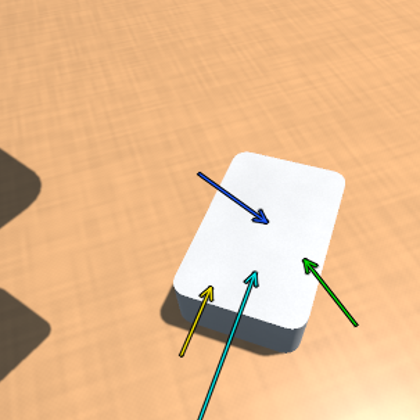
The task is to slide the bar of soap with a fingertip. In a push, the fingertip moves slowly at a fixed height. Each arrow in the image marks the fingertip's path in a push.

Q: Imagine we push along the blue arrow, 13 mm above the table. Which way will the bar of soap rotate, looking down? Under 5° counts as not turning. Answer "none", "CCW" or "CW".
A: CW
